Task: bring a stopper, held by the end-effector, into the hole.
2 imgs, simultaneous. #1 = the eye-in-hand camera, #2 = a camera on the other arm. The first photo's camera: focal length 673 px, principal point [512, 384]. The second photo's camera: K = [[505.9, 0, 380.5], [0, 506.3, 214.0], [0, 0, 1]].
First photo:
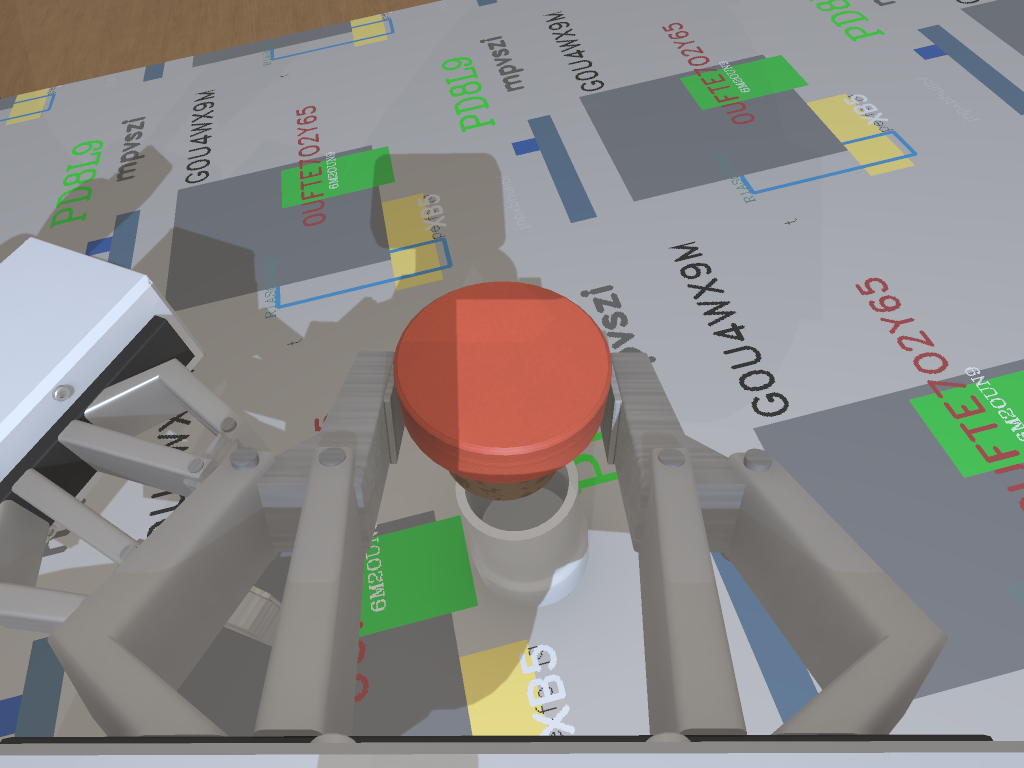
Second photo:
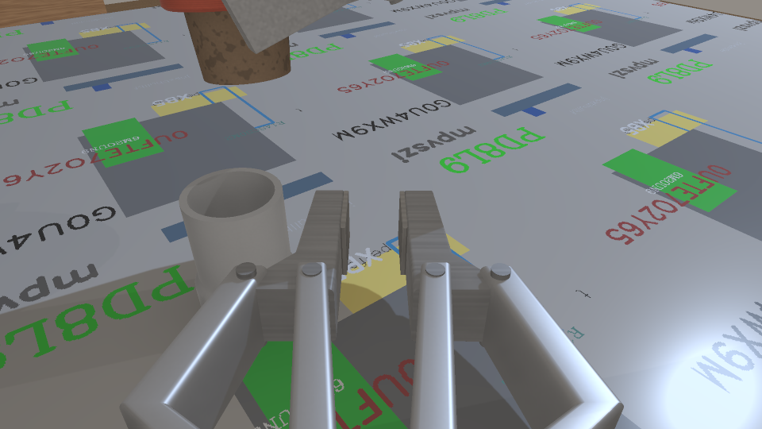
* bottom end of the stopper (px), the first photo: [502, 446]
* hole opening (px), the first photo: [516, 481]
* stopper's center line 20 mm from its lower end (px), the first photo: [502, 401]
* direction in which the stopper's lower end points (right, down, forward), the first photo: [-0.01, 0.59, 0.81]
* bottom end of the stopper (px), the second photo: [247, 73]
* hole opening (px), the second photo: [231, 192]
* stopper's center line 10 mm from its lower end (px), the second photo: [242, 44]
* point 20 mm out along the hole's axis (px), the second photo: [222, 146]
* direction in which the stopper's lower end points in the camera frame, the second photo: [0.05, 0.87, 0.48]
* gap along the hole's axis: 45 mm
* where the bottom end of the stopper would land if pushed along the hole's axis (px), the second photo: [264, 184]
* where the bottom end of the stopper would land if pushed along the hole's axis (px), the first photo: [520, 520]
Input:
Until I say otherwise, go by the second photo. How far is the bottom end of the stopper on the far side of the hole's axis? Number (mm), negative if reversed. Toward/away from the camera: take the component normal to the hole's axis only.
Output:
3
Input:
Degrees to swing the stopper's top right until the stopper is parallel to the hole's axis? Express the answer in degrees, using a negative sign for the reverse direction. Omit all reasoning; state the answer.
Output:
1
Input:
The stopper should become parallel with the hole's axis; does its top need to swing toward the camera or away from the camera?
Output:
toward
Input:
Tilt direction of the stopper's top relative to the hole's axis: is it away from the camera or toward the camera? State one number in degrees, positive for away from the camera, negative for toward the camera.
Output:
7
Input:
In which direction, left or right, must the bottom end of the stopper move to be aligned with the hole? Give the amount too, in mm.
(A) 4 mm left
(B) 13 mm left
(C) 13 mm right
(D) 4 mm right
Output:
B
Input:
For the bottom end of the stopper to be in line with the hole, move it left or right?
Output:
left
